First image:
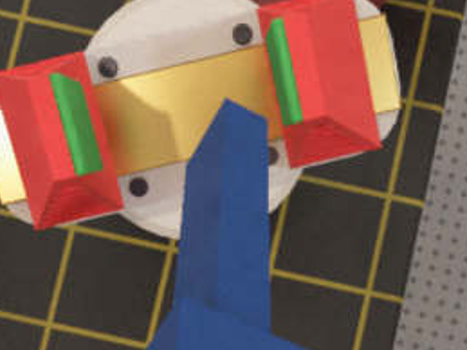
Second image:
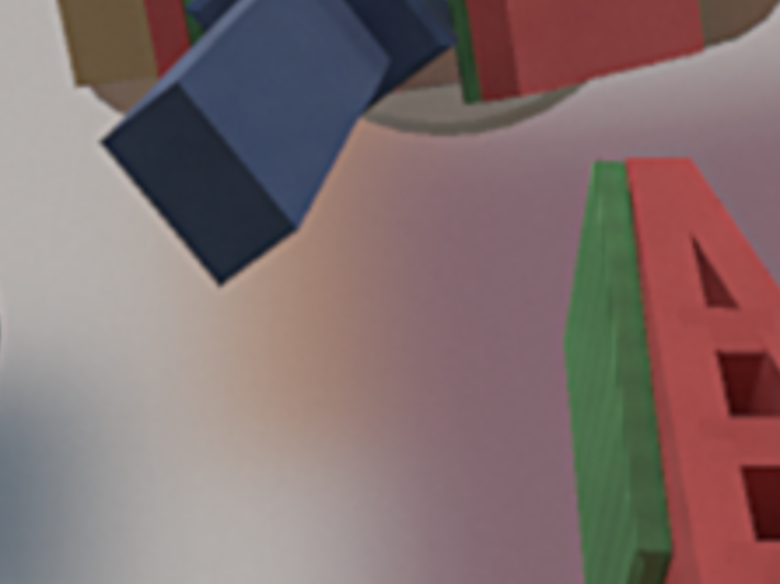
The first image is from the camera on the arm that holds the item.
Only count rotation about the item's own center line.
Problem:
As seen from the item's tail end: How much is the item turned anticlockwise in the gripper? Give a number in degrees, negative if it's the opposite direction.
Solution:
-28
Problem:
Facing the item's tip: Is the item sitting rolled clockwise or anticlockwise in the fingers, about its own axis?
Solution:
Anticlockwise
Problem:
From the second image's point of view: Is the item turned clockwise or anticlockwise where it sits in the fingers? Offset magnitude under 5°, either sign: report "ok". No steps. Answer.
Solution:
Anticlockwise
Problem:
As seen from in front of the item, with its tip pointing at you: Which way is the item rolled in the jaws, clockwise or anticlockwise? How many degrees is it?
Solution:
Anticlockwise, 28°
